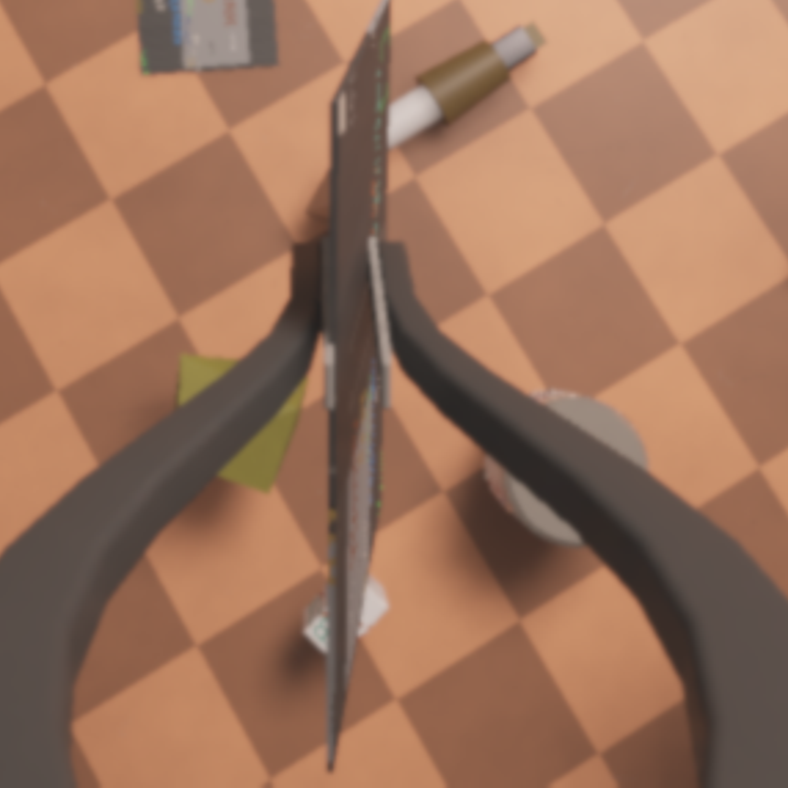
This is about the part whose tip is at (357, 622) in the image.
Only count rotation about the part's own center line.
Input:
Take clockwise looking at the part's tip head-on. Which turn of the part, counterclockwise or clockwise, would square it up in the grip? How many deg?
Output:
9 degrees clockwise
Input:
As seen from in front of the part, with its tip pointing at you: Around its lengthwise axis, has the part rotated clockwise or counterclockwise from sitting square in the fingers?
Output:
counterclockwise
